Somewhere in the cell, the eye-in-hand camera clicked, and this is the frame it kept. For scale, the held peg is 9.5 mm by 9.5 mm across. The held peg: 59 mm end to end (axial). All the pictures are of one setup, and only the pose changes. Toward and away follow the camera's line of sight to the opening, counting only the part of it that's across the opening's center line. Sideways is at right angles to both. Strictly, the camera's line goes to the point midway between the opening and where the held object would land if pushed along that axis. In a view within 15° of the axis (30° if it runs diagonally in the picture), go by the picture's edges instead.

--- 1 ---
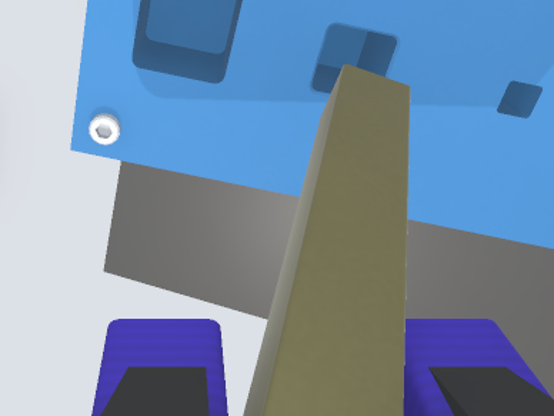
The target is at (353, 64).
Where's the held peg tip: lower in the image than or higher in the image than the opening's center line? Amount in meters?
0.002 m lower
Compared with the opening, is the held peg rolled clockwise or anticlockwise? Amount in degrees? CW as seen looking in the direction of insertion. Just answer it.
4 degrees clockwise
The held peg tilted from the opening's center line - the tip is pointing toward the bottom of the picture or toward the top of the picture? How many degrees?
9 degrees up
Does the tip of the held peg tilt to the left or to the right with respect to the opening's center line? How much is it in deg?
14 degrees right
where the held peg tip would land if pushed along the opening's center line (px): (349, 79)
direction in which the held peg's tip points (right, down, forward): [0.31, -0.56, 0.77]
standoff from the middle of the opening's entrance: 0.011 m

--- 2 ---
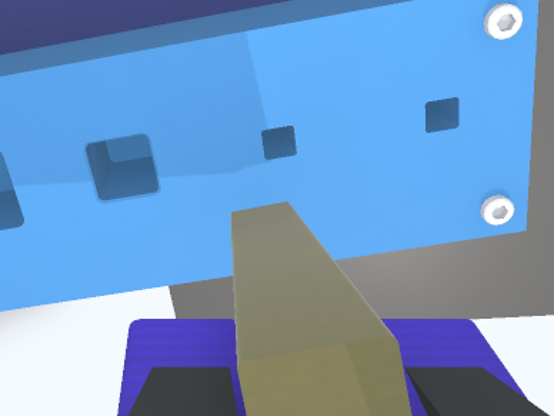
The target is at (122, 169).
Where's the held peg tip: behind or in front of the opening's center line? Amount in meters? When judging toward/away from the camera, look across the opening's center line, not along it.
0.007 m behind
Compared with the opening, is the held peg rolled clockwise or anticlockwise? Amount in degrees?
2 degrees anticlockwise
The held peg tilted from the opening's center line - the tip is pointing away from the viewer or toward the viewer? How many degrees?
19 degrees away
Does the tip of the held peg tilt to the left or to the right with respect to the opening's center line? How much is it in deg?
4 degrees right
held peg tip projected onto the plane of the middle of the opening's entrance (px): (257, 206)
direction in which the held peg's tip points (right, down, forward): [0.07, -0.08, 0.99]
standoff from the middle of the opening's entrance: 0.010 m

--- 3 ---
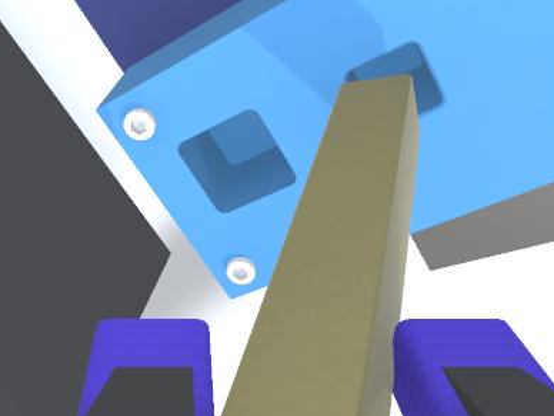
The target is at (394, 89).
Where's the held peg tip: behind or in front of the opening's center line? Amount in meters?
0.000 m
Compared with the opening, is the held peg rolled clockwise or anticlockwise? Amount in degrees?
15 degrees clockwise
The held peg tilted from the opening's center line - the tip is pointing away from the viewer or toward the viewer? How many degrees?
1 degree toward
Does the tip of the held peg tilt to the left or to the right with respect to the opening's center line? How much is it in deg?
12 degrees right
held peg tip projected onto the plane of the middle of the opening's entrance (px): (376, 96)
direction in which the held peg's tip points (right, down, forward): [0.36, -0.54, 0.76]
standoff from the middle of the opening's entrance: 0.005 m

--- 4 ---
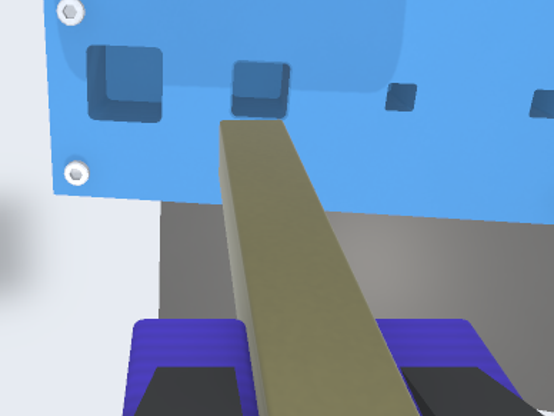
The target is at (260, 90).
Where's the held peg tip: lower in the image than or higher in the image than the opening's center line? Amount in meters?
0.003 m lower
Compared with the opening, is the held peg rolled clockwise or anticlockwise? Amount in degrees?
2 degrees anticlockwise
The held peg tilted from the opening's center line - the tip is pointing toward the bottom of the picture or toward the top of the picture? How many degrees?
4 degrees up
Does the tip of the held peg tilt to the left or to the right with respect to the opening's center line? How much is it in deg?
5 degrees left
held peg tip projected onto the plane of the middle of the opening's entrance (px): (247, 105)
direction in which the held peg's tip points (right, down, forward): [0.00, -0.41, 0.91]
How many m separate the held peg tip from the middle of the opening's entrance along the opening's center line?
Can't tell exactly from nearly end-on: about 0.023 to 0.036 m. A side view would settle it.
